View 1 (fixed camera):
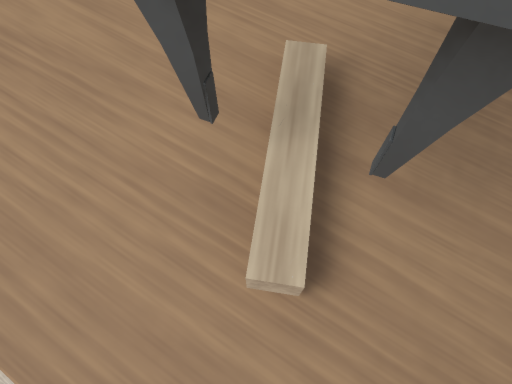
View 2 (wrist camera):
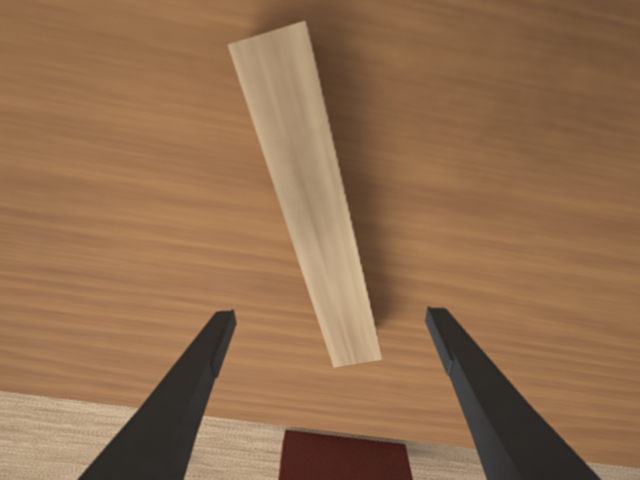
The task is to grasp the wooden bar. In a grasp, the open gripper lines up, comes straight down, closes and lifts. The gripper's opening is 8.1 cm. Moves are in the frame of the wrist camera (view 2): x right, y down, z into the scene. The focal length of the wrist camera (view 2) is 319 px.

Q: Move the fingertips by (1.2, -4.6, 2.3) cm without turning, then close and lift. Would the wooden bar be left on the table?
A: No.

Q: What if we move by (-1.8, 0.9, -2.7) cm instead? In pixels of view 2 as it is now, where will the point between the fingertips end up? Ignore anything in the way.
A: (279, 361)

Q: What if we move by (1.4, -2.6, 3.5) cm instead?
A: (353, 251)

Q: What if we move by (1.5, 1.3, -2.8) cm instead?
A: (376, 372)

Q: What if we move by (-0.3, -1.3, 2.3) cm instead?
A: (322, 278)
